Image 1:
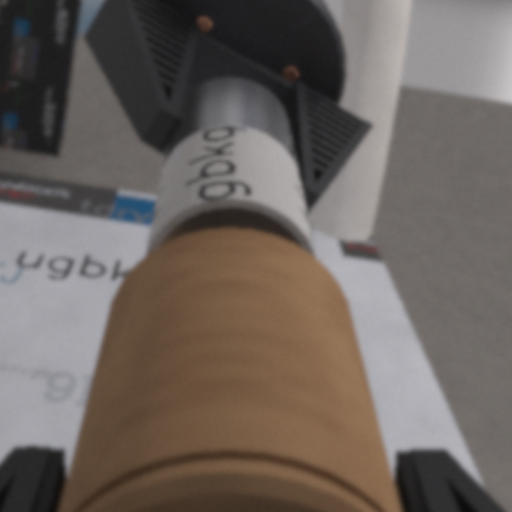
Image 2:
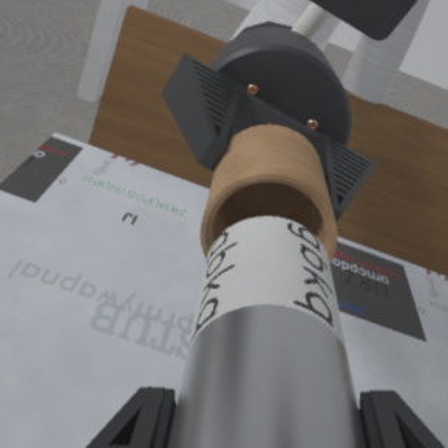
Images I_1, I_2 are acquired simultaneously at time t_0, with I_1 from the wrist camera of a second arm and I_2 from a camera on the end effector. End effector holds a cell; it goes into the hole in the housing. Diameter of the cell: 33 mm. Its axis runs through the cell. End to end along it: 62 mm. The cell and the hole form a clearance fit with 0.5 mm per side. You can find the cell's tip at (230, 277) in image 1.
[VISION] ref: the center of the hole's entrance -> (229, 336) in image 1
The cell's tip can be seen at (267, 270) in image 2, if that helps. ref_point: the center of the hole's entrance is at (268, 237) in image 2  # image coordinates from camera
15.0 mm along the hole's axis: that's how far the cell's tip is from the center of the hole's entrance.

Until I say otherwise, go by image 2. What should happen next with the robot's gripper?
It's lined up and straight, so guide it straight in.
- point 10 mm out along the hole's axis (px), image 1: (229, 295)
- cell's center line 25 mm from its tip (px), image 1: (230, 203)
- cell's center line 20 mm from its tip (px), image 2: (267, 330)
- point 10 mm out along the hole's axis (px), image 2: (268, 258)
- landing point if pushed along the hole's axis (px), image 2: (267, 237)
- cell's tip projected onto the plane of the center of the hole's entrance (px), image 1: (230, 337)
